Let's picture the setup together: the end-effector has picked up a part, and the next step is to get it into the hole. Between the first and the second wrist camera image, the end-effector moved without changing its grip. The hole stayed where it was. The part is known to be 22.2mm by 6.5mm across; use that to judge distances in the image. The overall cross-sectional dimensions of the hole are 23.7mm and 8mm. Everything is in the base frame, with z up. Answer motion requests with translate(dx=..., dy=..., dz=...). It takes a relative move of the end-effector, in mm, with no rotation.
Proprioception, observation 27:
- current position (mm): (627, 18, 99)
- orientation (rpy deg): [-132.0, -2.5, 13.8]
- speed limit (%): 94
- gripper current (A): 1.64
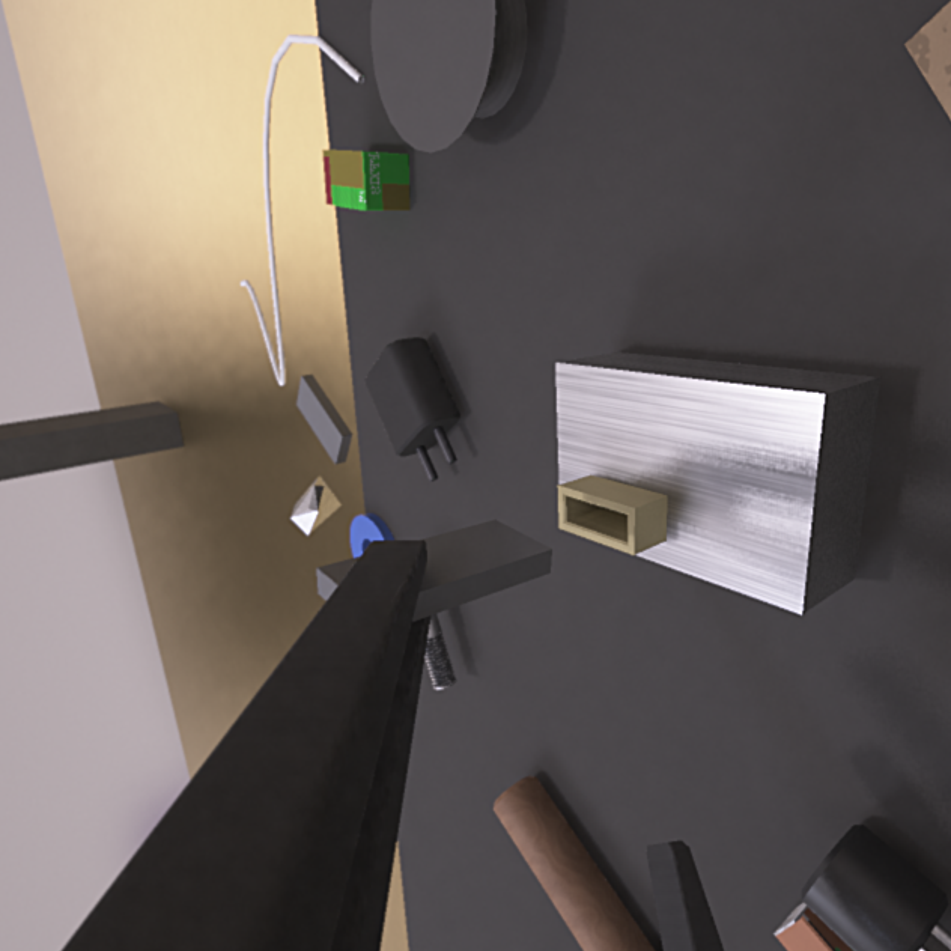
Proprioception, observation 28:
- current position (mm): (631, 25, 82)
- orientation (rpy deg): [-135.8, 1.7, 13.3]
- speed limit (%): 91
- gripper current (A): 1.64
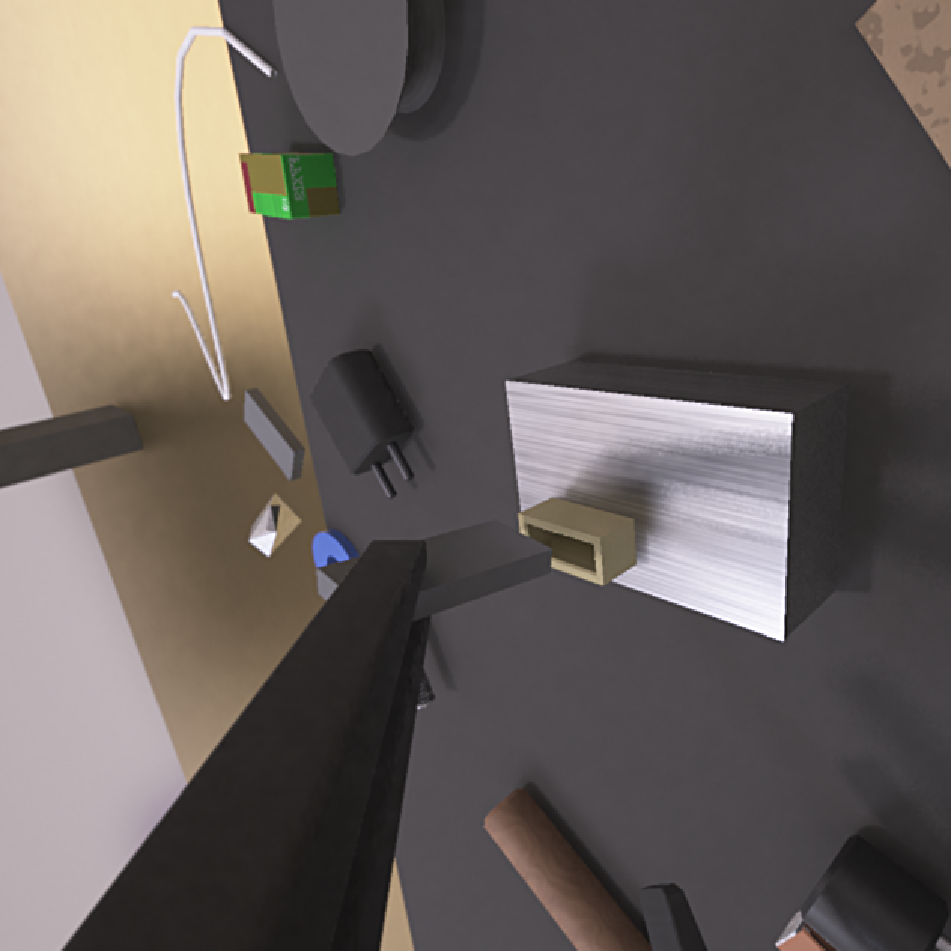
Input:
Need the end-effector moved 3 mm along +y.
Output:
translate(dx=0, dy=3, dz=0)

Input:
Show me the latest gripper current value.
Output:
1.64 A
